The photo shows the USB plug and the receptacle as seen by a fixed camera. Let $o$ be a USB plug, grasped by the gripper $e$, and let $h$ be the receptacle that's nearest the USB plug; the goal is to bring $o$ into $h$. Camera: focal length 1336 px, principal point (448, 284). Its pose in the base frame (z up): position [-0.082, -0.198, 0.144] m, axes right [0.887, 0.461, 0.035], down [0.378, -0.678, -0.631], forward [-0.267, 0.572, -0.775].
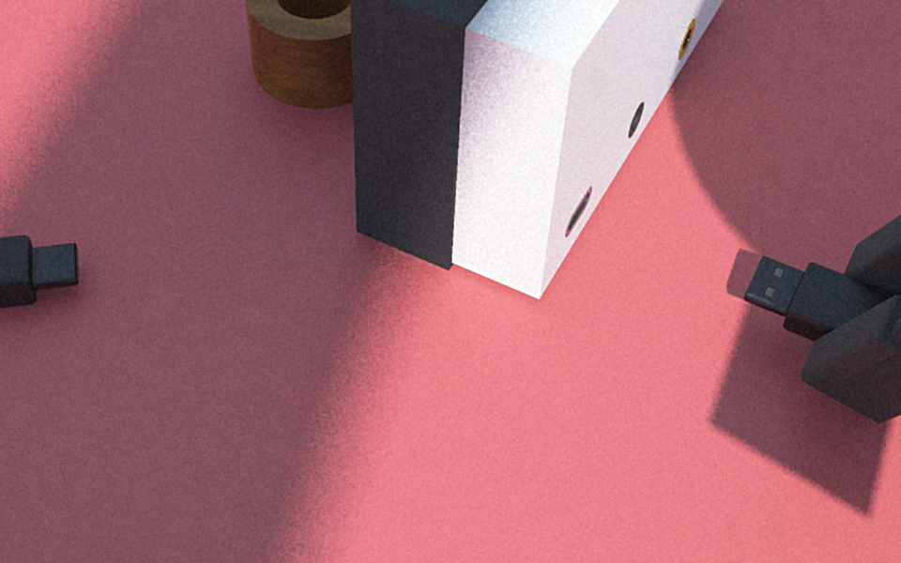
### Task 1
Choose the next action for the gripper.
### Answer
Roll the USB plug 16 deg clockwise, as seen from its back end. Then push it straight in.

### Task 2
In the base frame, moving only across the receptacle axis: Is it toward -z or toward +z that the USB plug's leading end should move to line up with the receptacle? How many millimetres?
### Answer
-z, 0.7 mm

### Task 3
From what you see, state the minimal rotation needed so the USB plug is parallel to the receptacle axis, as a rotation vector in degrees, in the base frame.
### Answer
[0, 0, 0]

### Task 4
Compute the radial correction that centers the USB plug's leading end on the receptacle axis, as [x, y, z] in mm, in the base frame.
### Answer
[0.0, 0.0, -0.7]

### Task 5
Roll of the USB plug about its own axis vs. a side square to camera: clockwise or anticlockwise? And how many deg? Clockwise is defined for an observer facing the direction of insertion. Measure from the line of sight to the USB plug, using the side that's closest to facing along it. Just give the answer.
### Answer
Clockwise, 25 deg

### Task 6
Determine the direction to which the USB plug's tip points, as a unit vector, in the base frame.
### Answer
[-1.00, 0.00, 0.00]

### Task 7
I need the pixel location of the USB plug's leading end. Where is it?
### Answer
(752, 277)

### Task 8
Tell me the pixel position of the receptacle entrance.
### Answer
(578, 211)

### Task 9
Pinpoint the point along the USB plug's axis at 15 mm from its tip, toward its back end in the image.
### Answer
(845, 314)

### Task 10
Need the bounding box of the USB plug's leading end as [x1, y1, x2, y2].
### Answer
[742, 255, 762, 300]

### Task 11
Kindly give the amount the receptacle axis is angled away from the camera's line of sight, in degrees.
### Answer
78 deg

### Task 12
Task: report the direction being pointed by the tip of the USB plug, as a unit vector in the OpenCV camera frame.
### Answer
[-0.89, -0.38, 0.27]

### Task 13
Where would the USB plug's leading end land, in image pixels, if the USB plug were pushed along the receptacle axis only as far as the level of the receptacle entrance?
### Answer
(579, 208)

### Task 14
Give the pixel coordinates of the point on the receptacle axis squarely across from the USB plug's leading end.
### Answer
(751, 280)
